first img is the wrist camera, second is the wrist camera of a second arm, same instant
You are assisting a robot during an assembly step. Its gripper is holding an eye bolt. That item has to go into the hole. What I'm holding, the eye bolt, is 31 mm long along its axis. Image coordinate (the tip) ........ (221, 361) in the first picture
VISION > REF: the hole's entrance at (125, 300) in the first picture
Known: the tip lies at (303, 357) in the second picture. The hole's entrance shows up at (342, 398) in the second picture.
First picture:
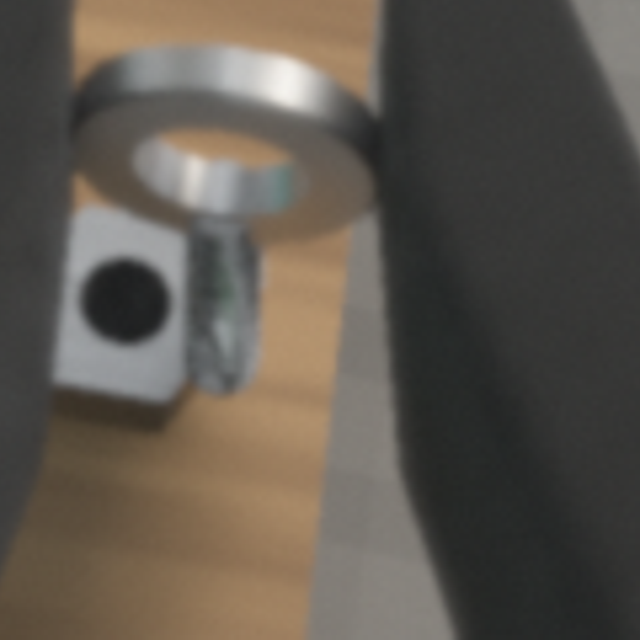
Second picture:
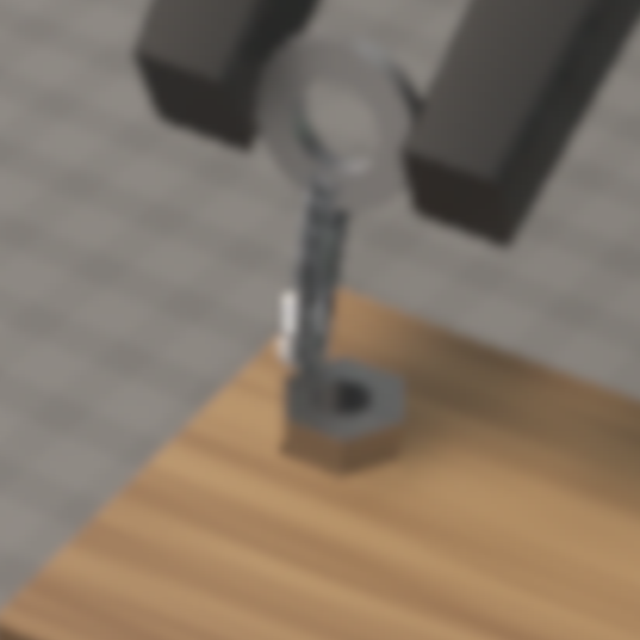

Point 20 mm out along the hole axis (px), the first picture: (161, 100)
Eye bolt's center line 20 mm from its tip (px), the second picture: (336, 156)
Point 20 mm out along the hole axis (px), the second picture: (349, 195)
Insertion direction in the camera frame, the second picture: [-0.02, 0.67, 0.74]
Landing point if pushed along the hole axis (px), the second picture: (303, 361)
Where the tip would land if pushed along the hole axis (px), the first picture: (220, 364)

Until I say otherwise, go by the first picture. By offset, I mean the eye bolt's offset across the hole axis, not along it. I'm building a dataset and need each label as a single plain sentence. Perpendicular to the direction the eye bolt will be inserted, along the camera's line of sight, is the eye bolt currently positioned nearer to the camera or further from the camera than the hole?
It is positioned nearer to the camera.

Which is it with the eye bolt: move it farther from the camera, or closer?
Move it farther from the camera, 2 mm.

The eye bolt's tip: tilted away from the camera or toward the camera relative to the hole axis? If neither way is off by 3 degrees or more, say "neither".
Away

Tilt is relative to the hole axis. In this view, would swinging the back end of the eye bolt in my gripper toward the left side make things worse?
Yes

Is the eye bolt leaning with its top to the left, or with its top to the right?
Top to the left

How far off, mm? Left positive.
-5 mm

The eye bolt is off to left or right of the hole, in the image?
Right

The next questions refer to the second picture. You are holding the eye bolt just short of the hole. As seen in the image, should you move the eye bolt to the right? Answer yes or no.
Yes

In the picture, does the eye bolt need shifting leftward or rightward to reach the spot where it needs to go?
It needs shifting rightward.

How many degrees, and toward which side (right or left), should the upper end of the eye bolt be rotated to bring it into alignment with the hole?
7° to the left
